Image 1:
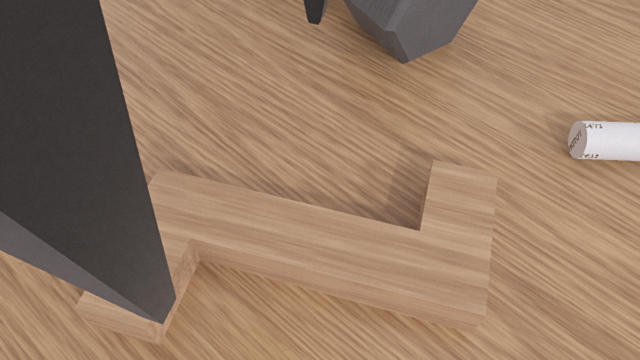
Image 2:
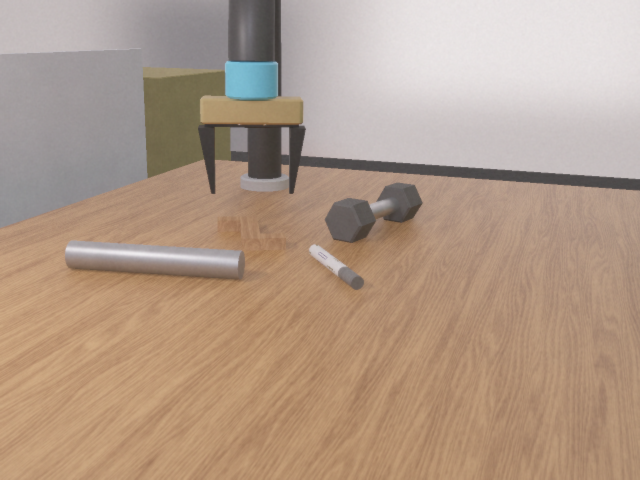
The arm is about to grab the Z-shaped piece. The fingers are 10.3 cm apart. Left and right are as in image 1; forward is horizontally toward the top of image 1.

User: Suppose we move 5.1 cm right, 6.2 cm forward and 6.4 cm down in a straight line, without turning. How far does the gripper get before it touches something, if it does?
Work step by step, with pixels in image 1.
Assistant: Path of the gripper's tip: (256, 132) to (390, 121)
Height above the table: 6.0 cm to -0.4 cm
After 5.8 cm, a finger hits the dumbbell at (384, 30).
Answer: About 5.8 cm
